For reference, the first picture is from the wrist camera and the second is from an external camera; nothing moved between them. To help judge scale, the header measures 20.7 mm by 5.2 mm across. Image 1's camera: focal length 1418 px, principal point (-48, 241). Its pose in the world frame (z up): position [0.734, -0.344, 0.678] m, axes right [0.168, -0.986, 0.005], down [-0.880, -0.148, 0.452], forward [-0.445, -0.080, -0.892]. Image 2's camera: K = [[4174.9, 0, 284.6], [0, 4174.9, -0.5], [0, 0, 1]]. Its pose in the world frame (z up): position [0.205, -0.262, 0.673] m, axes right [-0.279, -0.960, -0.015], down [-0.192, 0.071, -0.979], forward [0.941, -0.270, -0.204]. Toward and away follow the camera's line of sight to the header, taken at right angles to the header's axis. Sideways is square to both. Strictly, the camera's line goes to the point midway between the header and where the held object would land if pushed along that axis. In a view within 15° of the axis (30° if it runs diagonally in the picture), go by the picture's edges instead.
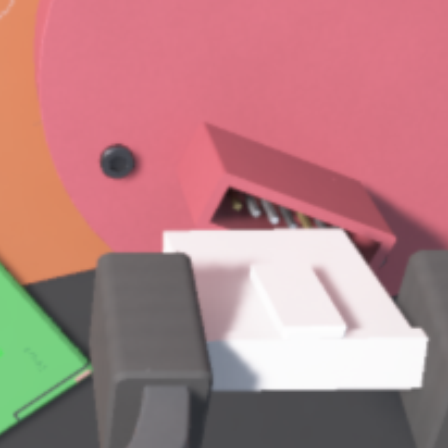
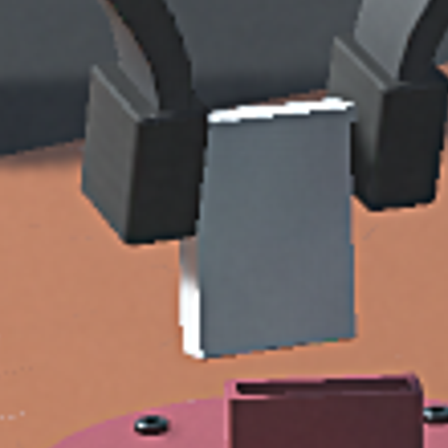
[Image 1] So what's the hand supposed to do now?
Swing the held plug's back end 2 deg to the left and 3 deg further from the camera, pivoting on its leading end. Roll it 22 deg clockwise, as seen from its back end. Shift the held plug 0.55 cm to the right and 0.37 cm further from the camera. Then push it straight in.

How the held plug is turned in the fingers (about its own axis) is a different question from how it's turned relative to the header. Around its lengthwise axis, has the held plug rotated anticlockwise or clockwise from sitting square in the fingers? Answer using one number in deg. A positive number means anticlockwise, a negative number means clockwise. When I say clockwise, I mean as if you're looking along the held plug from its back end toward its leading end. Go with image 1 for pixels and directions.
0
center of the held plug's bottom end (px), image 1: (251, 249)
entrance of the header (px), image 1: (295, 232)
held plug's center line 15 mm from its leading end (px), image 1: (280, 305)
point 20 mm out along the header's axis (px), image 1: (336, 315)
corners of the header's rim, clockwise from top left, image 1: (228, 185), (382, 242), (361, 278), (208, 222)
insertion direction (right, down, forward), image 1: [0.00, -0.45, 0.89]
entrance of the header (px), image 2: (322, 386)
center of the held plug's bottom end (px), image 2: (270, 345)
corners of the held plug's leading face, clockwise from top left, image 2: (183, 352), (337, 331), (356, 339), (200, 360)
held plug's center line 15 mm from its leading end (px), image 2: (266, 222)
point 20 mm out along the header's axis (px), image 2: (320, 225)
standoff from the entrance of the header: 0.58 cm
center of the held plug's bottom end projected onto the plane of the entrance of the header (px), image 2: (270, 392)
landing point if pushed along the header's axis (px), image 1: (241, 227)

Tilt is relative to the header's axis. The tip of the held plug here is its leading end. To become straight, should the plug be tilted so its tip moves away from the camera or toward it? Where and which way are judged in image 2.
It should be tilted so its tip moves away from the camera.

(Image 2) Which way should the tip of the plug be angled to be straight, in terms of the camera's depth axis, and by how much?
Away from the camera, 4°
